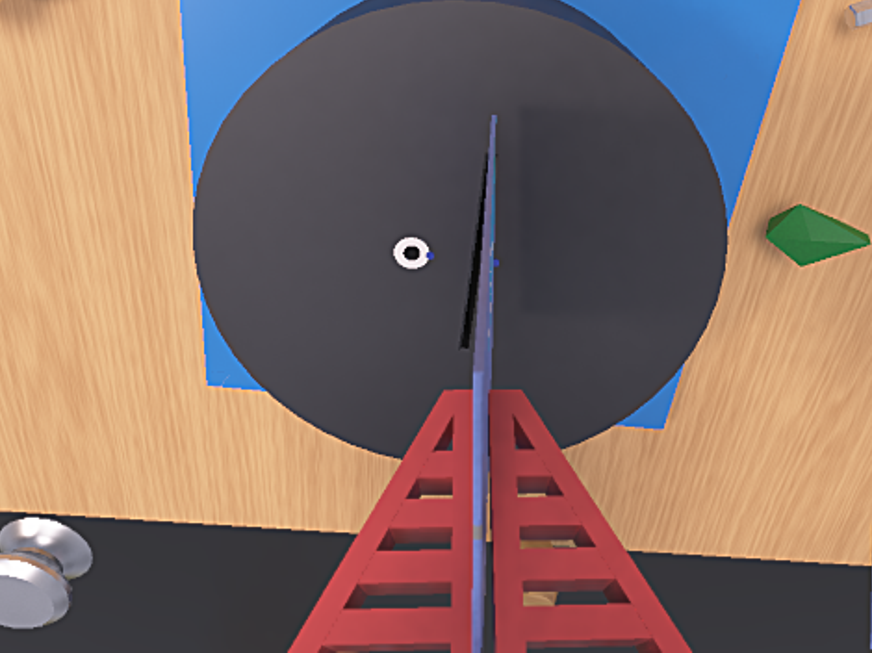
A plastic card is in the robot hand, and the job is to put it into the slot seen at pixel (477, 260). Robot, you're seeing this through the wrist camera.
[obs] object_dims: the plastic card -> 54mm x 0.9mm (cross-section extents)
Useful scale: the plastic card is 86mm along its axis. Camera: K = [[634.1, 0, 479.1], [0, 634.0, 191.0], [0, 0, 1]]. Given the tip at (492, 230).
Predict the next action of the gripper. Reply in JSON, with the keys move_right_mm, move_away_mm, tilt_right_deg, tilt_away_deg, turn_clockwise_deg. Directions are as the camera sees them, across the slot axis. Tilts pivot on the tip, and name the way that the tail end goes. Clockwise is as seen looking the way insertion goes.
{"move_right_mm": -3.5, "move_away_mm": 12.4, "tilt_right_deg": 2, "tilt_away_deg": 3, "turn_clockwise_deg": 7}
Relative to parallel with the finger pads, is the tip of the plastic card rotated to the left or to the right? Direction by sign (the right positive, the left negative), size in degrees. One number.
+3
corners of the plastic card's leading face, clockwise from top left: (491, 121), (495, 121), (492, 326), (488, 326)
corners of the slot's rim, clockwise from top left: (487, 157), (495, 158), (468, 349), (461, 348)
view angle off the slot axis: 31°
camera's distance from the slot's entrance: 15.7 cm
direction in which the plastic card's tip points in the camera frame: [0.04, -0.37, 0.93]
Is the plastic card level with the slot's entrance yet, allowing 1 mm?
no
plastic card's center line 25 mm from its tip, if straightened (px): (494, 291)
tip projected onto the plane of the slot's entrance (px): (491, 215)
